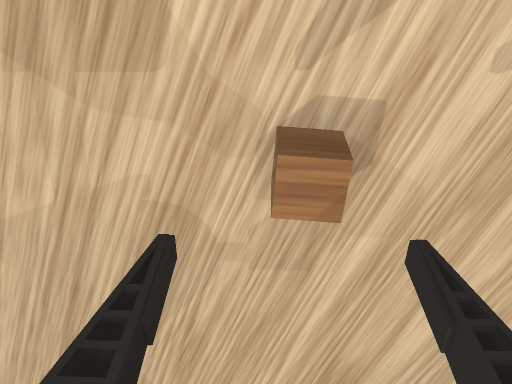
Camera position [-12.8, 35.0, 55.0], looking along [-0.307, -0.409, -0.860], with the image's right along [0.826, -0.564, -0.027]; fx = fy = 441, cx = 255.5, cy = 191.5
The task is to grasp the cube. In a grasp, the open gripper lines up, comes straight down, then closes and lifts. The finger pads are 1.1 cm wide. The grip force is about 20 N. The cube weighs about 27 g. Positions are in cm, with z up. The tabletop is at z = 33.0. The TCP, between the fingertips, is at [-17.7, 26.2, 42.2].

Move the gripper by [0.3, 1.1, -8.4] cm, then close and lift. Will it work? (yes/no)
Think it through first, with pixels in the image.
Open fingertips: [195, 129] and [358, 132]
Their height above the table: 0.8 cm
Way in: clear.
The fingers overlap it by 2.7 cm from their tips.
They only catch its edge, so the first finger pushes it aside.
Answer: no

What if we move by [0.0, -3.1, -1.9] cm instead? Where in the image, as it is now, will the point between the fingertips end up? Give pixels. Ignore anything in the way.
[327, 268]

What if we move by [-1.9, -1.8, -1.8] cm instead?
[274, 270]
